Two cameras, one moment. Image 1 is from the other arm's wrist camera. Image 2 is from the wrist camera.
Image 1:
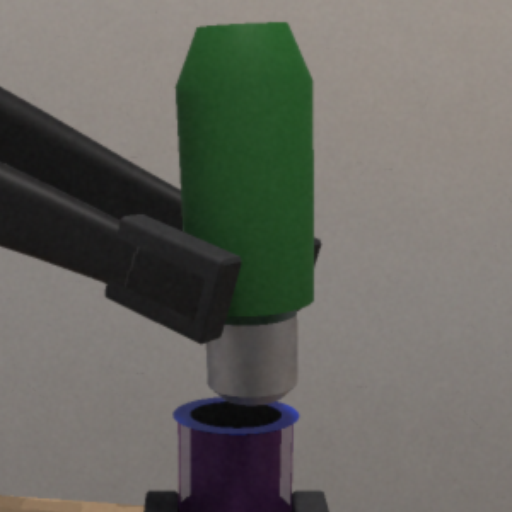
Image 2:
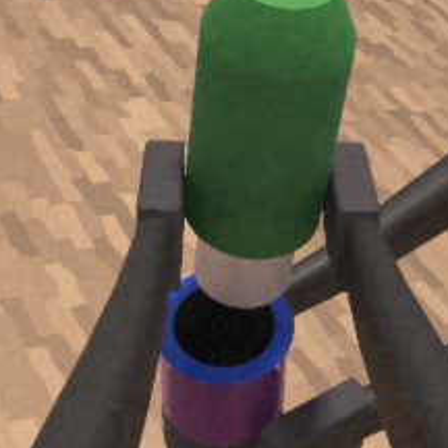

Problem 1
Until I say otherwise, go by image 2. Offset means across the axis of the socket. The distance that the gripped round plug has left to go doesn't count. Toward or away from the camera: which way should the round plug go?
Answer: Toward the camera
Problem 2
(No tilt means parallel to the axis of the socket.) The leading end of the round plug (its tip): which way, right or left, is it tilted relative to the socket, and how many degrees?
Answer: Left, 5°
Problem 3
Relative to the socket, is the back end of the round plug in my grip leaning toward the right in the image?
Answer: Yes
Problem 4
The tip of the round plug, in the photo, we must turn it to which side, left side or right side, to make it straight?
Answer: right
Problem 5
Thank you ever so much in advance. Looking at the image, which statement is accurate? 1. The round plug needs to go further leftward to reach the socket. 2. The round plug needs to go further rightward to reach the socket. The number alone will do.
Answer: 1
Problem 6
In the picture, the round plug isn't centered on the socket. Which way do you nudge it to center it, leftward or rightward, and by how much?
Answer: Leftward, 2.1 mm
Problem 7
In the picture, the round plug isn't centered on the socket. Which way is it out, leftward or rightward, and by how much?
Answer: Rightward, 2.1 mm
